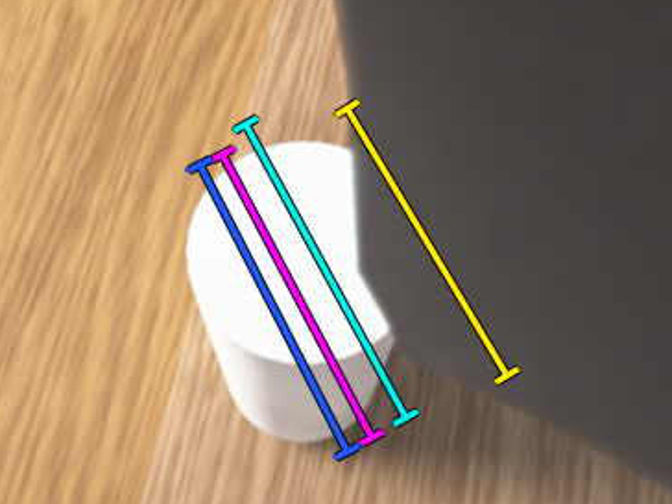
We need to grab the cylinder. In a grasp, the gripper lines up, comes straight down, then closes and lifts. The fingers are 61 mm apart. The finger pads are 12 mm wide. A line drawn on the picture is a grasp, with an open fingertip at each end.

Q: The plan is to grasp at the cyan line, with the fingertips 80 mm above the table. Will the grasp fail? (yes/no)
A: no
